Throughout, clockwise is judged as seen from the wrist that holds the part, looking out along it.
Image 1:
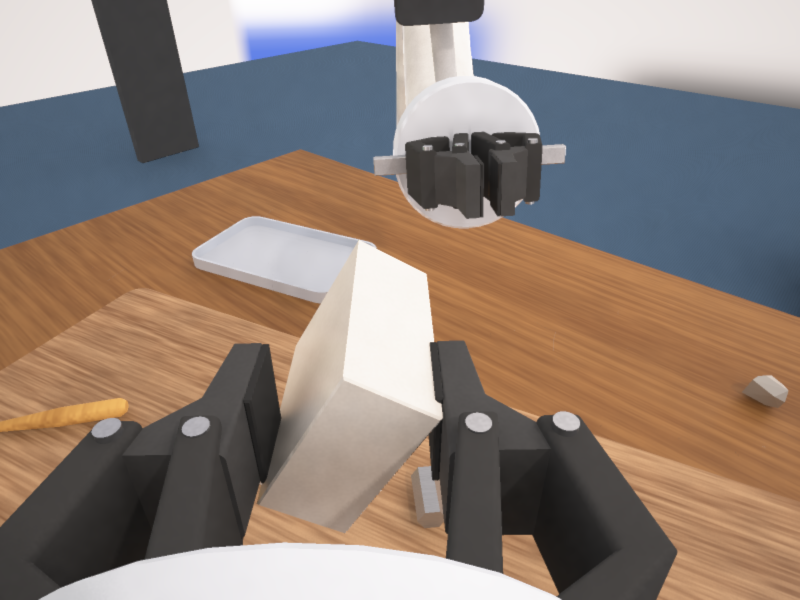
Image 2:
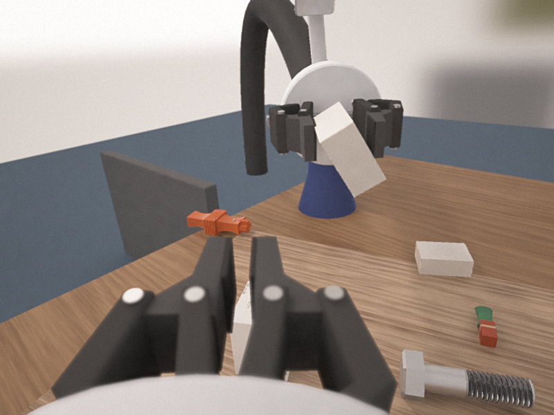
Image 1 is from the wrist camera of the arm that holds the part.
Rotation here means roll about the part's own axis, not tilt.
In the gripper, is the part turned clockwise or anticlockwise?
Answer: clockwise
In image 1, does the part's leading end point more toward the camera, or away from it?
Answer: away
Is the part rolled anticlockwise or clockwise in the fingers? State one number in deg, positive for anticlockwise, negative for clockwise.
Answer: -30
